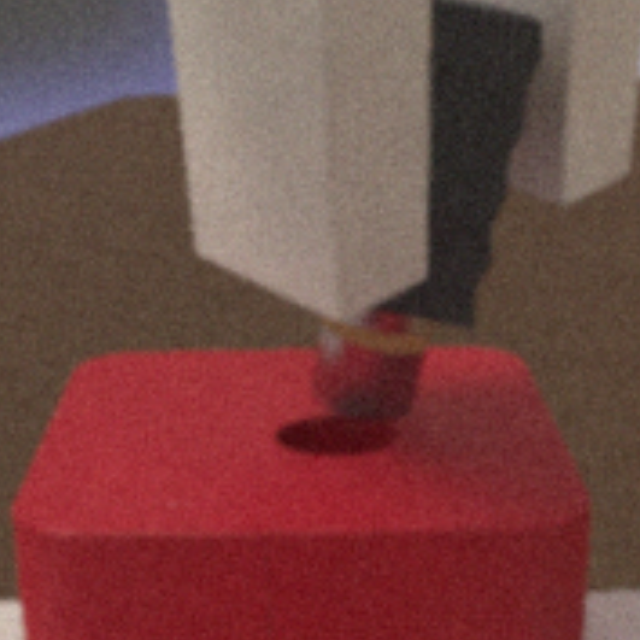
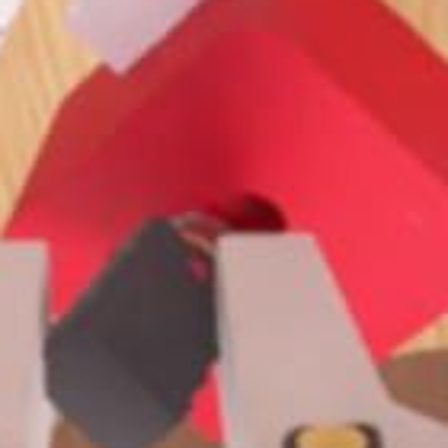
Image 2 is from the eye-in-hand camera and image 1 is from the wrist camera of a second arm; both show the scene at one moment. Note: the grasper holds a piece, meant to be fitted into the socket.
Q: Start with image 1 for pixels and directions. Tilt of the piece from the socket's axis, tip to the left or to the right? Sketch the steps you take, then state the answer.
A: Tip at (359, 400)
30 mm back along its center line: (446, 31)
If it were straight, that would be at (356, 20)
The difference has a component of 89.4 px to the right
At about 13.32 px/mm, that's 89.4 / 13.32 = 6.7 mm
Its tail end leans asin(6.7 / 30) = 13° that way, so its tip points to the left
Answer: left

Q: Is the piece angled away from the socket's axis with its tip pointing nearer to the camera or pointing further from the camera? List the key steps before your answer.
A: If it were straight, the piece would be seen about 72° from end-on
It's seen about 71° from end-on
Its tail end leans 72 - 71 = 1° nearer to the camera, so its tip points further from the camera
Answer: further

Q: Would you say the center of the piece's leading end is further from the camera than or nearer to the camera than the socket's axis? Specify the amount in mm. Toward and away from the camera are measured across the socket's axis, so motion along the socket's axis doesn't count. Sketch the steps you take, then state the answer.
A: Image 1: tip at (359, 400), socket at (336, 435)
Image 2: tip at (199, 248), socket at (243, 229)
Let g be the gap along the axis, d the offset away from image 1's camera, and s the offset to the right in image 1
s ≈ 1.8 mm
In image 1 it looks 2.8 mm out along the axis: 0.95 g + 0.33 d = 2.8
In image 2 it looks -4.1 mm across the axis (right is positive): -0.6 d - 0.8 s = -4.1
Solving: g = 1.4 mm, d = 4.4 mm
Answer: further, 4.4 mm
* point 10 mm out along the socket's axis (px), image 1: (335, 309)
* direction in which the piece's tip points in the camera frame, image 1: [-0.21, 0.92, 0.33]
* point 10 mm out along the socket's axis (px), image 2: (232, 285)
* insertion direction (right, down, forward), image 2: [0.20, -0.47, 0.86]
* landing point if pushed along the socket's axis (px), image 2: (201, 240)
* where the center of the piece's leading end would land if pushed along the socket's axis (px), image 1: (359, 417)

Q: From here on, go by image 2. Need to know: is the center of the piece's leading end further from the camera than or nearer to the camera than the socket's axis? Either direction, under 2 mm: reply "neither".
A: further

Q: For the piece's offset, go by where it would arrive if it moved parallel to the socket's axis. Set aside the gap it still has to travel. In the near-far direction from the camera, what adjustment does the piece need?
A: Move it nearer the camera.
